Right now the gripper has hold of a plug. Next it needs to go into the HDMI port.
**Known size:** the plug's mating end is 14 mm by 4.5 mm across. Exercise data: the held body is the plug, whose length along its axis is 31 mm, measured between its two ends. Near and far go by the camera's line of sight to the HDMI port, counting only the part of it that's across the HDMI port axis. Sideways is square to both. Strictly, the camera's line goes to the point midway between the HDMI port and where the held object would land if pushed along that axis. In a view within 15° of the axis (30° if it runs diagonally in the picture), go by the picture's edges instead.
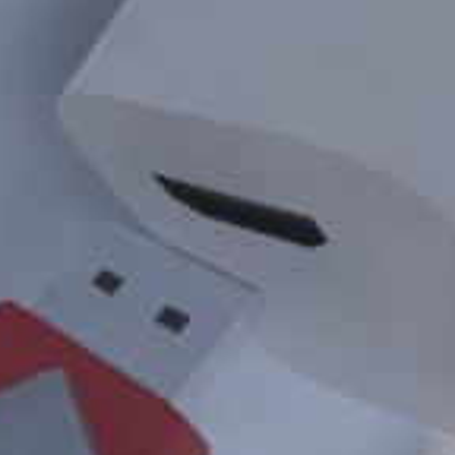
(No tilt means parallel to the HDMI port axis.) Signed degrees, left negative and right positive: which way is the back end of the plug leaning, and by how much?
-4.3°
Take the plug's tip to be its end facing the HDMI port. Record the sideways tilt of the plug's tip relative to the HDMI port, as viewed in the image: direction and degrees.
Right, 4.3°
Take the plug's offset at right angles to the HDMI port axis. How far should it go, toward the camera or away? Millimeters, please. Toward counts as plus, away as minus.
+1.7 mm
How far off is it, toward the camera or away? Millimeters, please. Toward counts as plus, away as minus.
-1.7 mm
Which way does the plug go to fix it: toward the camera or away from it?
Toward the camera, 1.7 mm.
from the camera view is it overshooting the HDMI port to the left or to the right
to the left
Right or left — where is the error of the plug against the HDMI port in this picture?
Left
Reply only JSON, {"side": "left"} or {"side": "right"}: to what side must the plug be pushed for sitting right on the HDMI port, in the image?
{"side": "right"}
